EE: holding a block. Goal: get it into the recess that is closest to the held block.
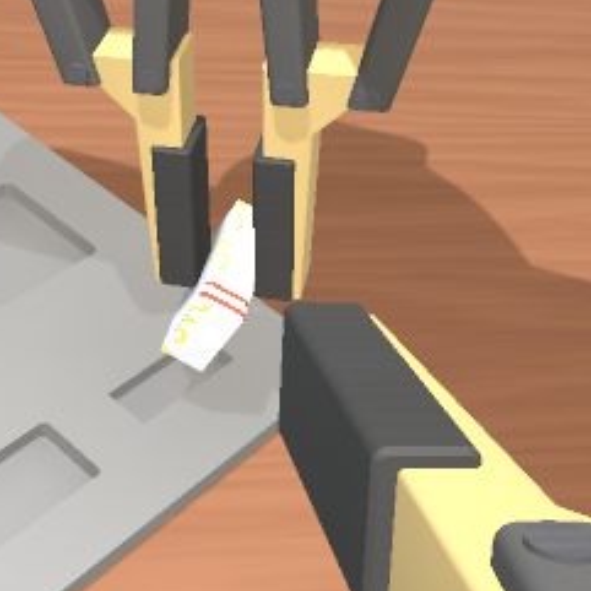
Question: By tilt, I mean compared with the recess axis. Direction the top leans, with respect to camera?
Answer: Toward the camera.

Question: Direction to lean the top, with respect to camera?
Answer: Away from the camera.

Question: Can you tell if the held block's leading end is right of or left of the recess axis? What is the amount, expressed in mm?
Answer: 2.4 mm right

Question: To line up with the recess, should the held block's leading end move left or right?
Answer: left

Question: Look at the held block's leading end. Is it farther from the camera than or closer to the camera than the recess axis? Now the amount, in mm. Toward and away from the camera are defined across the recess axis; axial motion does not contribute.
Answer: 3.3 mm farther

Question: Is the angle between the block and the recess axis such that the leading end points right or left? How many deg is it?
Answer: 14.5° left

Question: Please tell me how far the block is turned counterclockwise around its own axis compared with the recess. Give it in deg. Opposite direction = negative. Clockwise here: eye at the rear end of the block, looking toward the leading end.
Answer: 26.6

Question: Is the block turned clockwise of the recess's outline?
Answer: No.
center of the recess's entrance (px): [172, 376]
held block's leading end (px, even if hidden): [199, 311]
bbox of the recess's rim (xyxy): [107, 332, 234, 424]
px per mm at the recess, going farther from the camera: 3.0
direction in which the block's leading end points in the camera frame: [-0.32, 0.60, 0.74]
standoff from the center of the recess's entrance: 19.5 mm
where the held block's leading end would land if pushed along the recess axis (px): [184, 369]
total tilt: 16.8°
